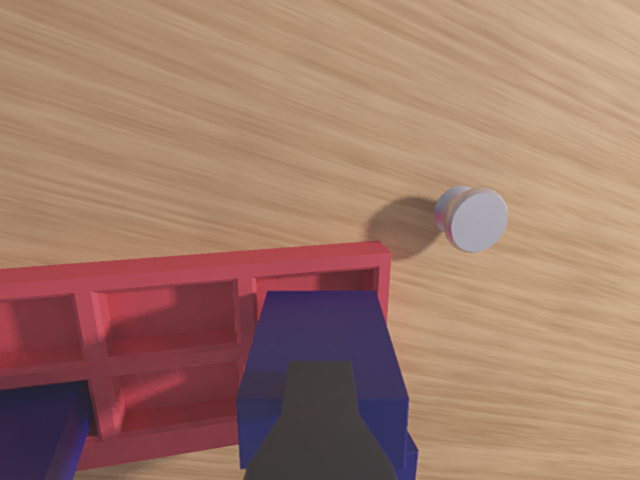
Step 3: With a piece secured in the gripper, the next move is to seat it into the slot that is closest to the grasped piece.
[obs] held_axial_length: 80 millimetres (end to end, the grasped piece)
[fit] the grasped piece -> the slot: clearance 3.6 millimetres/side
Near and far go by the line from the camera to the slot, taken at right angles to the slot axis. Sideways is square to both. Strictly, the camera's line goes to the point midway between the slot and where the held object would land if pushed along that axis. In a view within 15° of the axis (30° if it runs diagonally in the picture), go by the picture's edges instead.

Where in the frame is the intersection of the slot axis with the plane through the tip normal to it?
[321, 314]

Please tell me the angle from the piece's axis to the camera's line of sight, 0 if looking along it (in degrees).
25°

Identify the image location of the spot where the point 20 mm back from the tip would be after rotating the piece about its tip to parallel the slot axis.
[332, 338]

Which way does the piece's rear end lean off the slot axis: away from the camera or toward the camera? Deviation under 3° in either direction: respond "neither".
toward

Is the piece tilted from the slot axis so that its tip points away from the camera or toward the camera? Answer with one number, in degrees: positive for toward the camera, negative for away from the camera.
-9

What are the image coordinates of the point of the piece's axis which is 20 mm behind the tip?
[321, 335]

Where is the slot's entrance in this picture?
[317, 305]

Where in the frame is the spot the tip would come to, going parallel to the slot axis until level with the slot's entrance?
[317, 306]

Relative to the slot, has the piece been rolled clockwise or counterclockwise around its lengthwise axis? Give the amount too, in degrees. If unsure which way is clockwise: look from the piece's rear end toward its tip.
0°

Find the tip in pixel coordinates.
[321, 314]

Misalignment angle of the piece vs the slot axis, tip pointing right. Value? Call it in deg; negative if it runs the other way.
10
